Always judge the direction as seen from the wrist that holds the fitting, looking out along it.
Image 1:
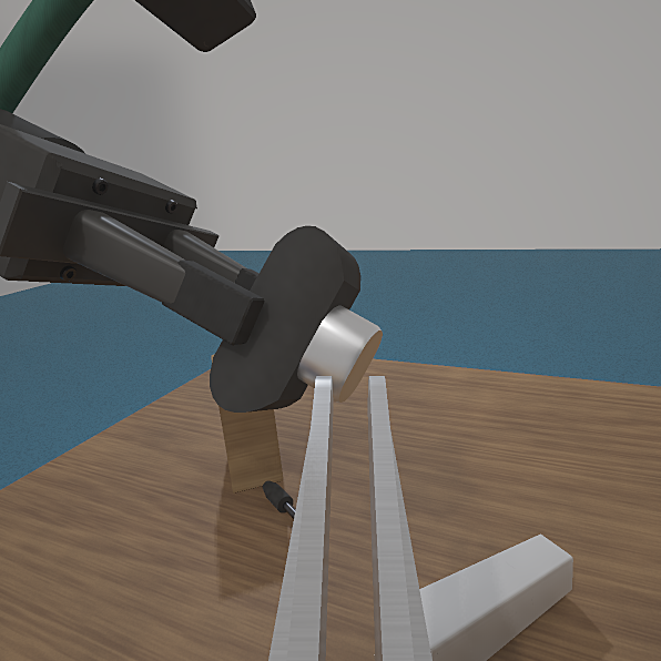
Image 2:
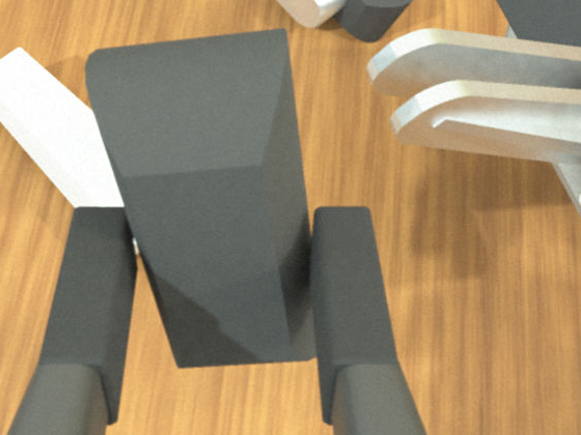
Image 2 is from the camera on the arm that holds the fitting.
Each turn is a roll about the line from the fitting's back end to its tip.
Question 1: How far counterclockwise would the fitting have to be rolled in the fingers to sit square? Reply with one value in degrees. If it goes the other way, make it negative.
-8.3
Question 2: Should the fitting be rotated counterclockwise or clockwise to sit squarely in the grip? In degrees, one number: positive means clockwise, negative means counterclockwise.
8.3
